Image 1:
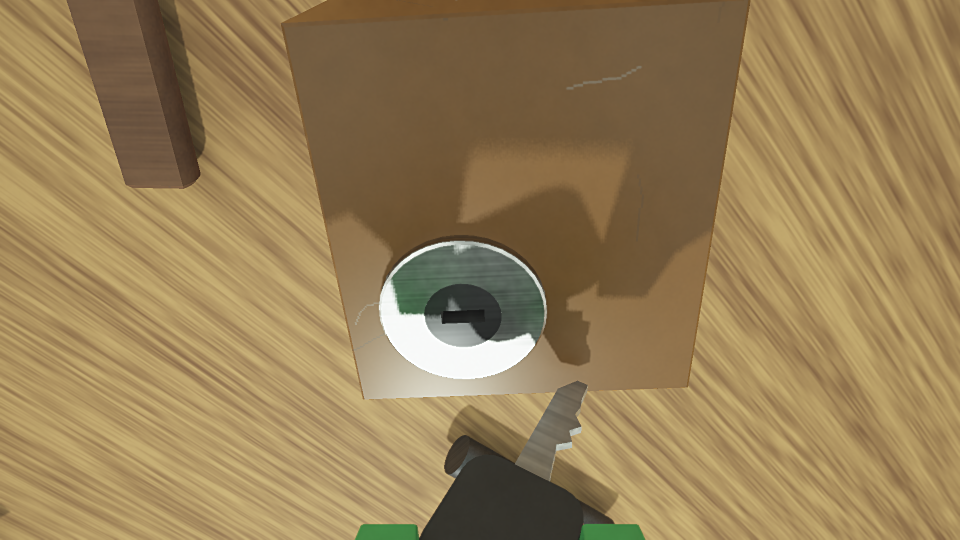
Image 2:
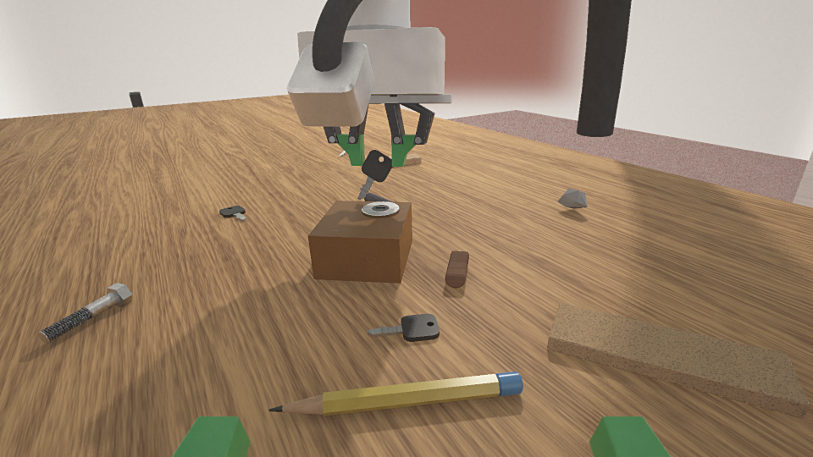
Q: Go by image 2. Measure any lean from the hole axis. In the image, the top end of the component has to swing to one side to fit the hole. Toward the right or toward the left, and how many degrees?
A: Toward the left, 33°
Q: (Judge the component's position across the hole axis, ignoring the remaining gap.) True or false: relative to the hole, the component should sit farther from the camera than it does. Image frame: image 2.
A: False
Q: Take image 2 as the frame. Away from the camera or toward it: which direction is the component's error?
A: Away from the camera.
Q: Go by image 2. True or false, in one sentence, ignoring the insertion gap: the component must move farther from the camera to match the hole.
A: False, it must not move farther from the camera.
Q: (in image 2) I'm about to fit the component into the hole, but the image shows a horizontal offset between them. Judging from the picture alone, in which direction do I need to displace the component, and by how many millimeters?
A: Right, 15.5 mm.
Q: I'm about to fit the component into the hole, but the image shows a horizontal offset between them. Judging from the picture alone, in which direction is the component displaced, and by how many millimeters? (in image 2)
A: Left, 15.5 mm.
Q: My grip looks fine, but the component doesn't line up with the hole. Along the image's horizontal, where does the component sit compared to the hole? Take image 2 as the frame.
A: To the left of it.
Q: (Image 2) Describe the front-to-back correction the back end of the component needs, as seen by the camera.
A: Leaning toward the camera
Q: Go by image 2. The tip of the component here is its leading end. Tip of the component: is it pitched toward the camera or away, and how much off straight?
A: Toward, 6°
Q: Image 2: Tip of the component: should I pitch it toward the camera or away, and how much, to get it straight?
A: Away, 6°
